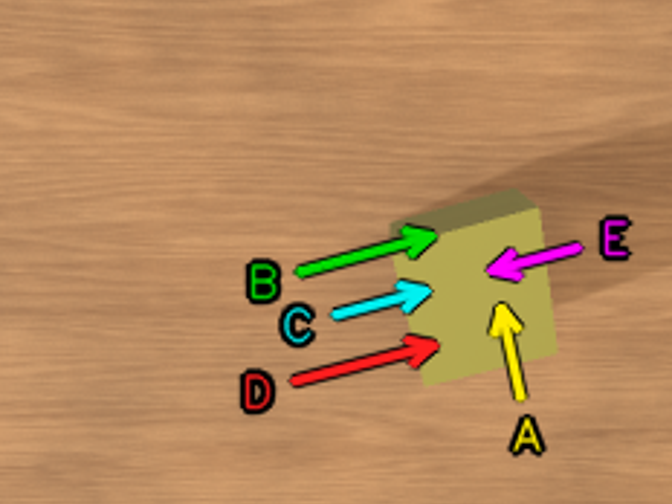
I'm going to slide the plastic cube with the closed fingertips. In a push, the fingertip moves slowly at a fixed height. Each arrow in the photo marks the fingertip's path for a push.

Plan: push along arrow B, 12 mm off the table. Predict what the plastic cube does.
It slides, and turns clockwise by about 30° (seen from above).
